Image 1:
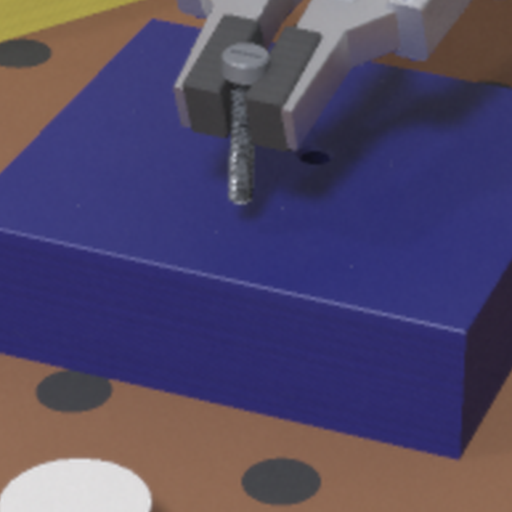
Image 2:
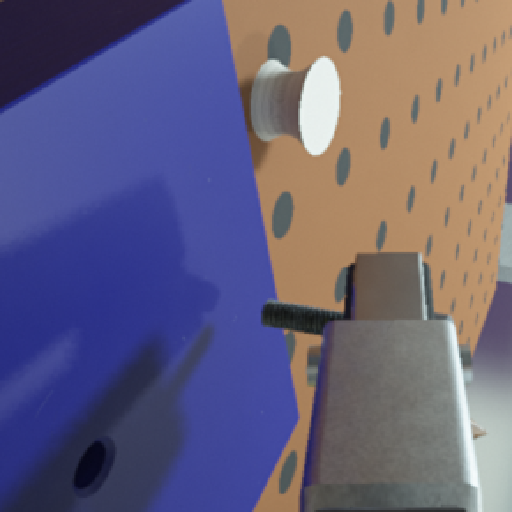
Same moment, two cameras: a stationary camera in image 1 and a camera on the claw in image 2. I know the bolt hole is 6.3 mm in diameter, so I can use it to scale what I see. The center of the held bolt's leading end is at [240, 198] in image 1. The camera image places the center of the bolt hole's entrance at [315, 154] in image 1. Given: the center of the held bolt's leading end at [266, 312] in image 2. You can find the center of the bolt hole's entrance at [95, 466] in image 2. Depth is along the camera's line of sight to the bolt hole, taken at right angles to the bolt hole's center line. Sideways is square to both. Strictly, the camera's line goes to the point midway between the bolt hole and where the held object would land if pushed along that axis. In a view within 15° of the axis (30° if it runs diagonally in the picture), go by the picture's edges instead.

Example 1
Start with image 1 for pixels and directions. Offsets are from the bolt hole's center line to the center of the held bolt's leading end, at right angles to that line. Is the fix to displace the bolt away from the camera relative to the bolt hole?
Yes
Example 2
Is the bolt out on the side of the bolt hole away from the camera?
No
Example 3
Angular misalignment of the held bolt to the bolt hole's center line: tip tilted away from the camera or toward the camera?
away
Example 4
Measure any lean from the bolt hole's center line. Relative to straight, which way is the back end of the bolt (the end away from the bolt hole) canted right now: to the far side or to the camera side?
Camera side
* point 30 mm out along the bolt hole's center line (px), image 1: [318, 29]
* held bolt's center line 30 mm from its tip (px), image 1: [245, 69]
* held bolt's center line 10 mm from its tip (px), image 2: [318, 321]
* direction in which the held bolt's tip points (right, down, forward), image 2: [-0.96, -0.10, 0.28]
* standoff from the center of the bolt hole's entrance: 8.1 mm
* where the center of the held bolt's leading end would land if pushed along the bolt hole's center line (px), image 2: [227, 304]
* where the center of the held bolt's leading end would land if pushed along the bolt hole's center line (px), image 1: [239, 232]
